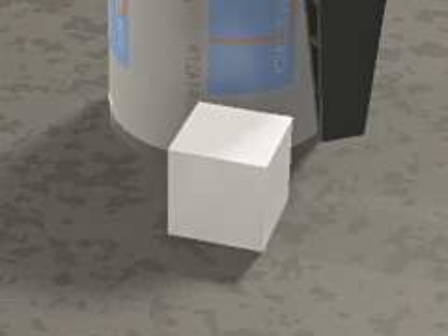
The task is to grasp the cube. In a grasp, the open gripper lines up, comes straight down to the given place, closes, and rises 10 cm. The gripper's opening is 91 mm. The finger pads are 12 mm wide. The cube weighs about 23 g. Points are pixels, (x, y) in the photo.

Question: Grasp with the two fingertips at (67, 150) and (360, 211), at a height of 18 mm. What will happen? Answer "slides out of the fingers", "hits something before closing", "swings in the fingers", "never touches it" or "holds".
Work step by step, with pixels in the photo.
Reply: Way in: clear.
The fingers overlap it by 11 mm from their tips.
Width at the pads: 29 mm
Once gripped, the pads press on it head-on.
Weight: about 23 g
Center of mass: (230, 175), 11 mm horizontally from the middle of where it's gripped
The pads can hold that.
Answer: holds
